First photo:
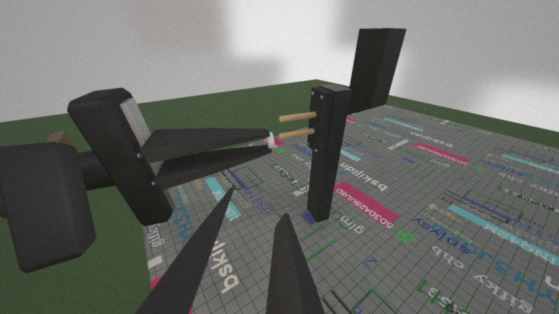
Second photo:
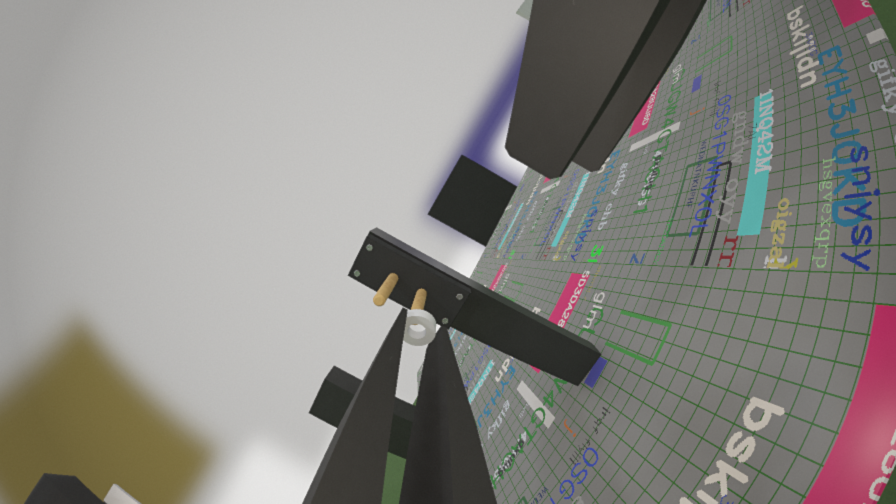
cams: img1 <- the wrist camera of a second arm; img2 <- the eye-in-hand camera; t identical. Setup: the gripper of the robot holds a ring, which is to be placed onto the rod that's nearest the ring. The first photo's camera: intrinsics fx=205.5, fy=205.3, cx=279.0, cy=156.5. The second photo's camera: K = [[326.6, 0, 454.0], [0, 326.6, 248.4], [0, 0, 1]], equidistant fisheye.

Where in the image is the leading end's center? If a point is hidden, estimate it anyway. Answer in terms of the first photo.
[273, 140]
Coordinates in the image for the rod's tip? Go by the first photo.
[279, 136]
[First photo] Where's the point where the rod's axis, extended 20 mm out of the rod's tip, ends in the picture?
[263, 139]
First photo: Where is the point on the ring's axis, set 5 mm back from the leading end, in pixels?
[268, 140]
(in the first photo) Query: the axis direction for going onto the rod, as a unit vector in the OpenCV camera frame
[0.93, -0.19, 0.32]
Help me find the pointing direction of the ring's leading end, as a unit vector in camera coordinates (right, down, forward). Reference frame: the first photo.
[0.98, -0.17, 0.13]
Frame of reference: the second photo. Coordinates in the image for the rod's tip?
[414, 320]
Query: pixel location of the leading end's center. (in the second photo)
[418, 324]
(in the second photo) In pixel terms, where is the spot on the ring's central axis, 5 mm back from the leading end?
[417, 330]
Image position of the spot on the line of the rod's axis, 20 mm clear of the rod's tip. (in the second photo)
[409, 336]
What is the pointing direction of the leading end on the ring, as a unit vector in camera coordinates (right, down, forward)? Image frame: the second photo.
[0.00, -0.37, 0.93]
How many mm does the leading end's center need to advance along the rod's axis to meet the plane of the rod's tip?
9.4 mm
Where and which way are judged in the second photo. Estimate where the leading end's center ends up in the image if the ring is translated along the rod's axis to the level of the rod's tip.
[419, 317]
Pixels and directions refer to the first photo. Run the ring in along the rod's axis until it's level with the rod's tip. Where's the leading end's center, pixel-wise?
[280, 138]
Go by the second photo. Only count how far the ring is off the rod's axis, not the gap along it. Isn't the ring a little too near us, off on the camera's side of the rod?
Yes
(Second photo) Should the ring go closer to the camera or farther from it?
Farther
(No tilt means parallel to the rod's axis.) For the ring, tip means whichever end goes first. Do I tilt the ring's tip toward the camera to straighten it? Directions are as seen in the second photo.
No.
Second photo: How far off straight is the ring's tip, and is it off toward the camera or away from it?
11°, toward the camera
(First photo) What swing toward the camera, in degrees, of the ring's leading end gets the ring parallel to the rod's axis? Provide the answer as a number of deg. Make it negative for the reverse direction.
-11
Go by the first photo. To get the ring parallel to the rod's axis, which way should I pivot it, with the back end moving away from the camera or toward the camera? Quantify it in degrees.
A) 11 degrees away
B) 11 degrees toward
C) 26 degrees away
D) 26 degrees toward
B
